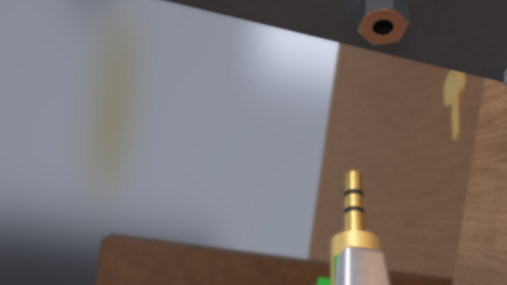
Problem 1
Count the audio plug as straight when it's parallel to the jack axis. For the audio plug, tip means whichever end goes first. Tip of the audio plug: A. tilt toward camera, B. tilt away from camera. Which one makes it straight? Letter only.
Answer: A

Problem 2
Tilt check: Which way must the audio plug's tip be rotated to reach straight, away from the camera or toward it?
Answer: The tip must be rotated 2° toward the camera.

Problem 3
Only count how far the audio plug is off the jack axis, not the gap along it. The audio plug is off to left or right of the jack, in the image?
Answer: Left

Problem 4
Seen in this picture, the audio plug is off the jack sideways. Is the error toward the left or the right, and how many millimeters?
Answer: Toward the left, 6 mm

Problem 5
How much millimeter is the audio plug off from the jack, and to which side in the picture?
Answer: 6 mm to the left

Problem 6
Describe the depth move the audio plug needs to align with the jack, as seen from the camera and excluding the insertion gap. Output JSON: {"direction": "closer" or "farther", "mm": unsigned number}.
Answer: {"direction": "closer", "mm": 6}

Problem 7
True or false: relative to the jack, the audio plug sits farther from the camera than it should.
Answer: True
